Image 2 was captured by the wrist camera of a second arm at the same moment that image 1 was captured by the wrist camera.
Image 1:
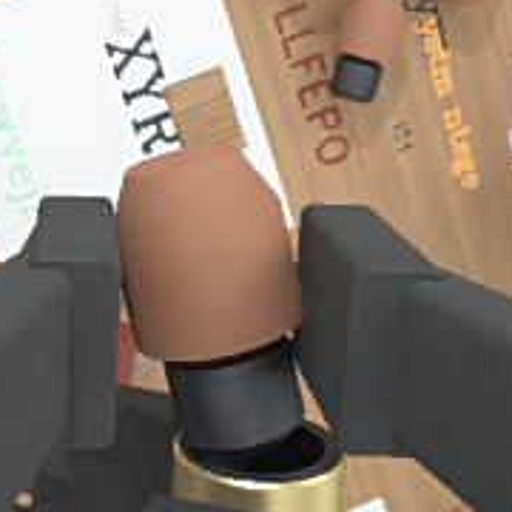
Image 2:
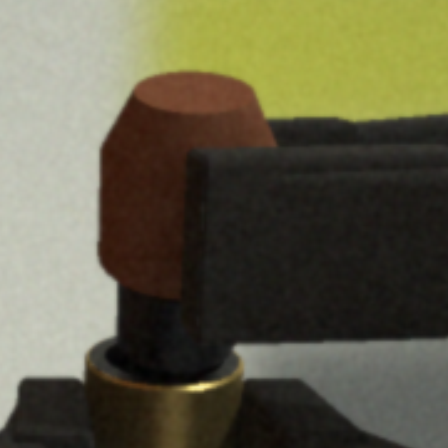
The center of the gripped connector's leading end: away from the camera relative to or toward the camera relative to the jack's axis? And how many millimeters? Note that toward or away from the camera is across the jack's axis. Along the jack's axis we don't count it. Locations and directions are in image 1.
toward, 1 mm
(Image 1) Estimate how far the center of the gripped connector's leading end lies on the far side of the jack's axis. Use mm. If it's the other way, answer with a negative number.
-1
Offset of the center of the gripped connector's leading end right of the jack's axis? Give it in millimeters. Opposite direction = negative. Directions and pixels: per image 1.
-2
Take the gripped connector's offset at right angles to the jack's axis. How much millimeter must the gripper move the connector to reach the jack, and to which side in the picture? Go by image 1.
2 mm to the right
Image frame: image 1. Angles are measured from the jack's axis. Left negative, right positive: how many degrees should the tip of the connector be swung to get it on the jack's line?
-14°
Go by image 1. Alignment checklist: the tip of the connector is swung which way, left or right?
right
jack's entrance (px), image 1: (259, 444)
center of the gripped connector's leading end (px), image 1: (246, 437)
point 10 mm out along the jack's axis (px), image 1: (262, 364)
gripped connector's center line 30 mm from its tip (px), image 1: (188, 194)
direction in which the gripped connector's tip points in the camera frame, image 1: [0.24, 0.96, 0.17]
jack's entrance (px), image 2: (163, 357)
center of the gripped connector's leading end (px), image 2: (173, 352)
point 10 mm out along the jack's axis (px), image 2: (167, 283)
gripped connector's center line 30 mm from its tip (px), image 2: (191, 128)
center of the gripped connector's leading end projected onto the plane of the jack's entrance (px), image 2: (173, 362)
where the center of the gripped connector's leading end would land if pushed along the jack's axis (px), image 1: (246, 448)
